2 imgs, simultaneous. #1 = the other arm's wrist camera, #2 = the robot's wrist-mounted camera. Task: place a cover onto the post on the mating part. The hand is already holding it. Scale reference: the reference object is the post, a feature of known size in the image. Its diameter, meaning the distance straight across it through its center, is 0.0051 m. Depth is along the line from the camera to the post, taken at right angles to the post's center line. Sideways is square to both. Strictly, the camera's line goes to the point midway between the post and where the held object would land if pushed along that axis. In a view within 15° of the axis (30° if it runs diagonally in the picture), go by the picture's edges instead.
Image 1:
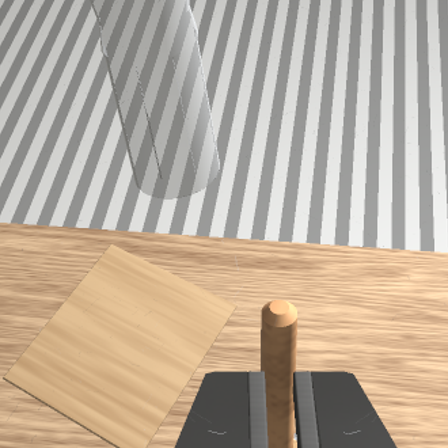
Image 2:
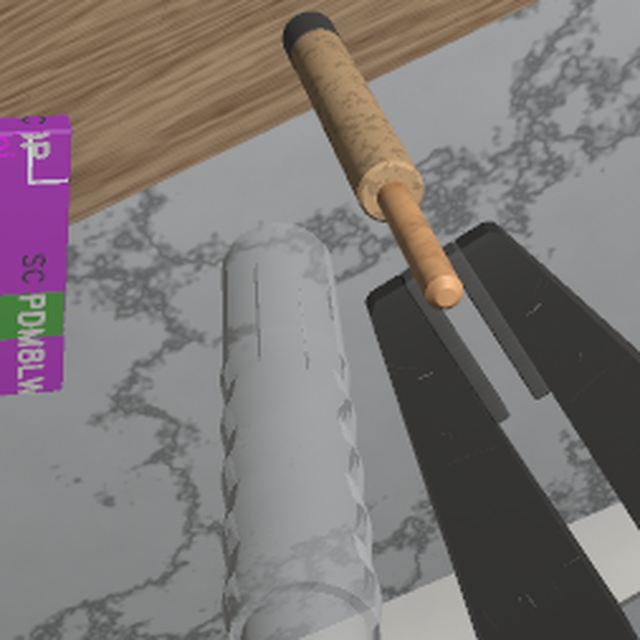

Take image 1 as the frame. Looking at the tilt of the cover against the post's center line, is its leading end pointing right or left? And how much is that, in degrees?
right, 7°
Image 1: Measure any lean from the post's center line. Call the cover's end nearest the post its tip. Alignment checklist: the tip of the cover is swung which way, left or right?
right
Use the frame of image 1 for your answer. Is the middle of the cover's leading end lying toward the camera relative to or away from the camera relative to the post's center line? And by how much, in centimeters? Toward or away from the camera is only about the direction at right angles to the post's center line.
away, 2.07 cm
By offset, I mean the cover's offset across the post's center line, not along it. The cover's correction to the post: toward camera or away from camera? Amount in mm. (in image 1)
Toward camera, 20.7 mm.
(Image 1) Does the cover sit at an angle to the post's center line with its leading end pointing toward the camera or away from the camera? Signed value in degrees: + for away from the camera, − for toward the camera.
-1
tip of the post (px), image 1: x=279, y=307
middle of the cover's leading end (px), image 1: x=177, y=173
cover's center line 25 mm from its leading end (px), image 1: x=147, y=28
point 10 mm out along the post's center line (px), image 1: x=280, y=251
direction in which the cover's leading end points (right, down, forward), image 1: [0.14, 0.86, 0.48]
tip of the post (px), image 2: x=446, y=297
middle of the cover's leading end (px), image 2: x=277, y=270
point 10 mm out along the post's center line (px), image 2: x=466, y=335
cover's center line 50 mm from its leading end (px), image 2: x=297, y=547
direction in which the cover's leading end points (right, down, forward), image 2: [-0.01, -0.45, 0.89]
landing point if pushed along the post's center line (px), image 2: x=267, y=241
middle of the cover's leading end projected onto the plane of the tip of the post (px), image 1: x=180, y=214
